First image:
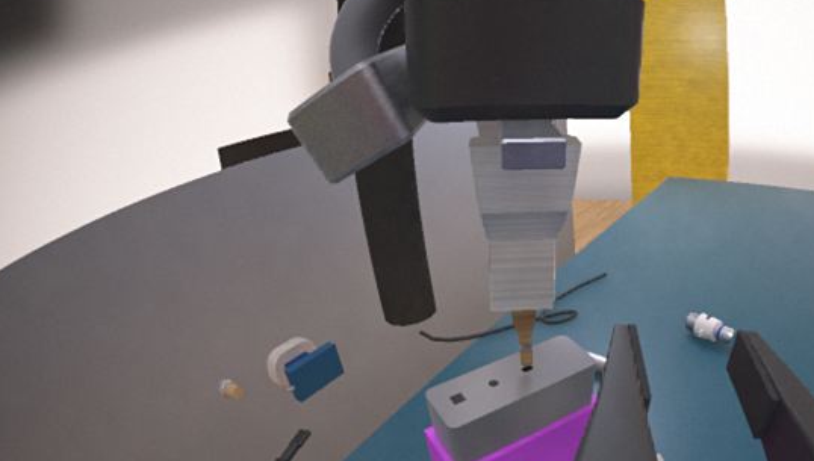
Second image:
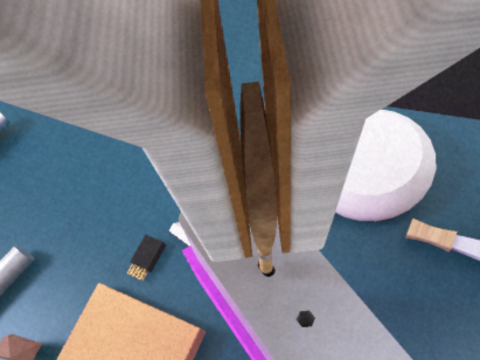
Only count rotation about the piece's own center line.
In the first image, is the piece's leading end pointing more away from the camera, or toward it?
away
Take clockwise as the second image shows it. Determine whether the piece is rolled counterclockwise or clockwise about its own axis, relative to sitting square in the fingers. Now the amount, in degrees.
0°
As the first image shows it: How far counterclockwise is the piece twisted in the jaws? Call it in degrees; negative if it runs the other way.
0
